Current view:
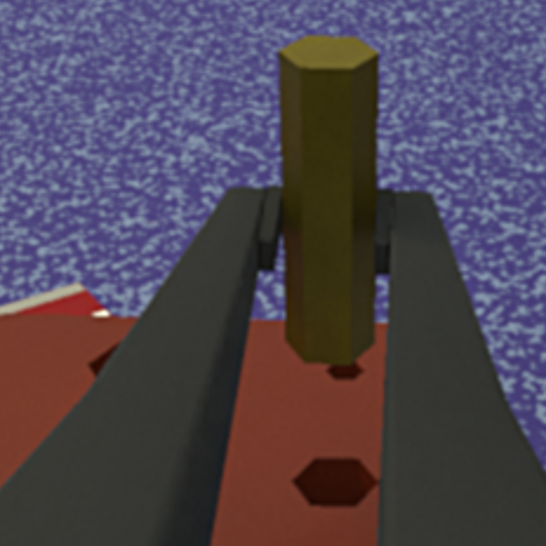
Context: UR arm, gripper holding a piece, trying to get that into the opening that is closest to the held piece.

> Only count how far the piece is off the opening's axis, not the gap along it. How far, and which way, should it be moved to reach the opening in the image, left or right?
1 mm right
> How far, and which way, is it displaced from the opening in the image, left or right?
1 mm left
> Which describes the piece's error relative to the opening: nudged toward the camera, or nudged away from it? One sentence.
It's nudged away from the camera.
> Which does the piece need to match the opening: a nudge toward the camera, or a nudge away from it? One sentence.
It needs a nudge toward the camera.
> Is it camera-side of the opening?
No.
